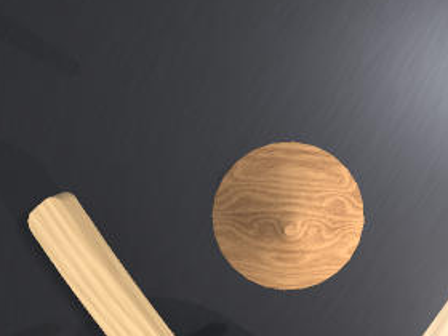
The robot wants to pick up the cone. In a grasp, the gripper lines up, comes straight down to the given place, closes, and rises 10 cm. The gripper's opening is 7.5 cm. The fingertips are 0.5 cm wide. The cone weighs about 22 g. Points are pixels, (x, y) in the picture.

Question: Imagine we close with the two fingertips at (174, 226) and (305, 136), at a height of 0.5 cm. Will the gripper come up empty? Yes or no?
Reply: Yes
